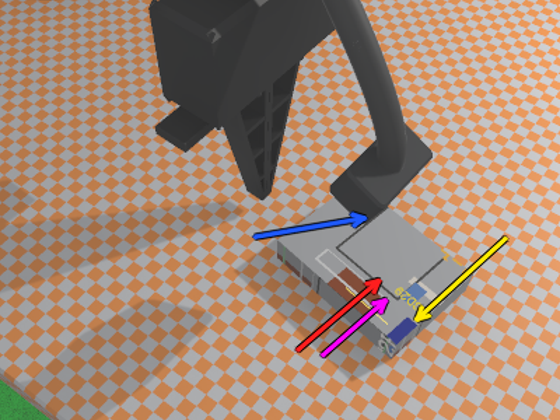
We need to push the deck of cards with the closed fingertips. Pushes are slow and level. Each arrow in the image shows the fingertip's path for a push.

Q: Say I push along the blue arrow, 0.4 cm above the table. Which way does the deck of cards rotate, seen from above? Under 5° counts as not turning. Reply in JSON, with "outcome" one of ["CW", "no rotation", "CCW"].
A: {"outcome": "CW"}
